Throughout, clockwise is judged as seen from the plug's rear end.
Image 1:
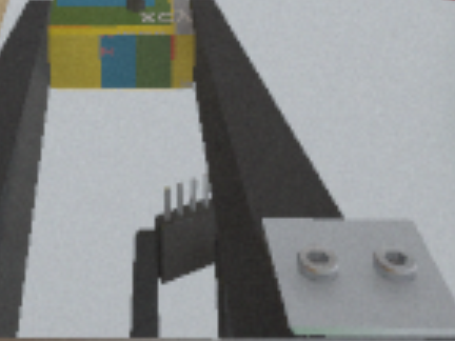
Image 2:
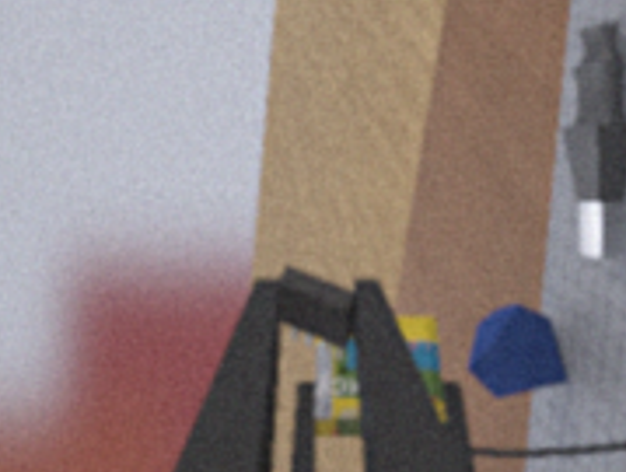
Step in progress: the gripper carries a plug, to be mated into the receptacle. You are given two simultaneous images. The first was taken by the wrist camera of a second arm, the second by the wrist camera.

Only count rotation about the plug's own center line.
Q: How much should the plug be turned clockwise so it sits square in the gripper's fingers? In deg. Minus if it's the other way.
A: -24
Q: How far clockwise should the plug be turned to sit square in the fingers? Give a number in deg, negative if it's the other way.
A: -24
